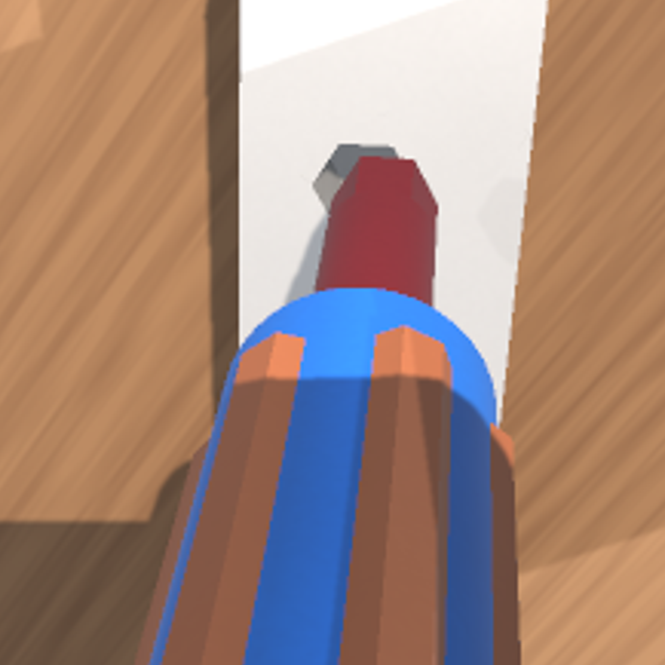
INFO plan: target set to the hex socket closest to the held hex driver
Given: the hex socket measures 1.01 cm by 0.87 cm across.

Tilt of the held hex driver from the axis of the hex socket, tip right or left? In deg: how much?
2 degrees right
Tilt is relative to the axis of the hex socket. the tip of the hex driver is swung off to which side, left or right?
right
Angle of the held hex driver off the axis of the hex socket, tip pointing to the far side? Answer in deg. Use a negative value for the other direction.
5
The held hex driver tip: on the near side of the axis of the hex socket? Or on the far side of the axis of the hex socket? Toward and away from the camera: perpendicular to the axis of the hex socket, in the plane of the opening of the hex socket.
Near side
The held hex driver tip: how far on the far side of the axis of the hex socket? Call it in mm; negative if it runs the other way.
-4.6
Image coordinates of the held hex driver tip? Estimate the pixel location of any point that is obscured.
(385, 199)
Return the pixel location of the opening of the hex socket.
(364, 187)
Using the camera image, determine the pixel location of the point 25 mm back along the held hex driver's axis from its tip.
(371, 317)
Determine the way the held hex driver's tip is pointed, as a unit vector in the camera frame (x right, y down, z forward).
[0.07, -0.53, 0.84]
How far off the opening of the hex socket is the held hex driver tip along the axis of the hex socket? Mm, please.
11.6 mm
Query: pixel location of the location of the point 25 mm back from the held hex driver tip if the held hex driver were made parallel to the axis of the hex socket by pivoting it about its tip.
(380, 344)
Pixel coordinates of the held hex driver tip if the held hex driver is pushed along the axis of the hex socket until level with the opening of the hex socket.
(387, 144)
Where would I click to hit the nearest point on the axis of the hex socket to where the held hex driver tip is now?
(360, 244)
